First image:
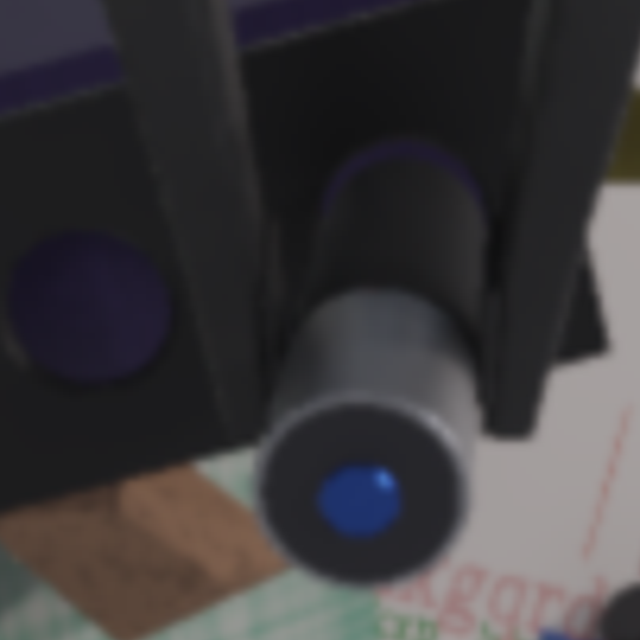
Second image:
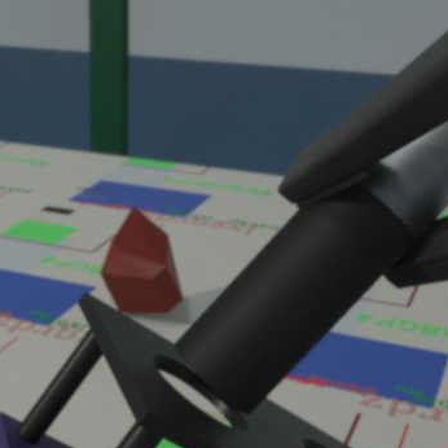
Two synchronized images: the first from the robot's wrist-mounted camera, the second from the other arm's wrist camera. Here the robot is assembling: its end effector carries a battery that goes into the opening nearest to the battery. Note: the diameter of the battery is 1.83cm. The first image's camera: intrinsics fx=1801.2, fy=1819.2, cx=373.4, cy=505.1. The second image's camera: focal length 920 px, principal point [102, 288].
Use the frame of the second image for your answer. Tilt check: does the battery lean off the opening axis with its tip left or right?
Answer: Left
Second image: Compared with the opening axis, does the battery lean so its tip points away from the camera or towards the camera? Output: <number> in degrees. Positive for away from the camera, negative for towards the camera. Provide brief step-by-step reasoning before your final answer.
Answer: If it were straight, the battery would be seen about 78° from end-on
It's seen about 83° from end-on
Its rear end leans 83 - 78 = 5° away from the camera, so its tip points towards the camera
Answer: -5
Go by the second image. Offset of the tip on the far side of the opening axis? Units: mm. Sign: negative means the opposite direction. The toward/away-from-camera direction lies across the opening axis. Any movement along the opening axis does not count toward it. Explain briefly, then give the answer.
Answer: The second image: tip at [210, 379], opening at [200, 391]
The first image: tip at [403, 234], opening at [404, 227]
Let g be the gap along the axis, d the offset away from the second image's camera, and s the offset to the right in the second image
s ≈ 0.2 mm
In the second image it looks 2.8 mm out along the axis: 0.97 g + 0.23 d = 2.8
In the first image it looks 0.8 mm out along the axis: 0.28 g + 0.82 d - 0.49 s = 0.8
Solving: g = 2.9 mm, d = 0.1 mm
Answer: 0.1
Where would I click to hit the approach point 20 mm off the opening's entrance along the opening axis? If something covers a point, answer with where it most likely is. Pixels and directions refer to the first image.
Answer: [416, 280]
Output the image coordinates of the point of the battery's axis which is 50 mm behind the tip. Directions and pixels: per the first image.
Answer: [373, 419]
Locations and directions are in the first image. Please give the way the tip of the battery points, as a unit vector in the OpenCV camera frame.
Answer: [0.07, -0.46, 0.89]
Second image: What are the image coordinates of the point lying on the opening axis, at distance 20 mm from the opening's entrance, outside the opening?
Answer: [268, 303]
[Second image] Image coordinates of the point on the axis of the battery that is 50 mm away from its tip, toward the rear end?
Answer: [408, 169]
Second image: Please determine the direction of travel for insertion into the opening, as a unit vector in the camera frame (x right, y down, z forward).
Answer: [-0.57, 0.79, 0.20]
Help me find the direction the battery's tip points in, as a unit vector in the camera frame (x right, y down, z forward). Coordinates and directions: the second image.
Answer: [-0.66, 0.74, 0.14]
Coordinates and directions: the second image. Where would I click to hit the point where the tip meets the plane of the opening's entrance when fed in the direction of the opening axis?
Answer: [201, 391]
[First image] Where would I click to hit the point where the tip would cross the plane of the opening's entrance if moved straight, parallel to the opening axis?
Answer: [402, 227]
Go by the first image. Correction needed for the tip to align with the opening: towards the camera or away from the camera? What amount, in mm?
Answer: 0.0 mm
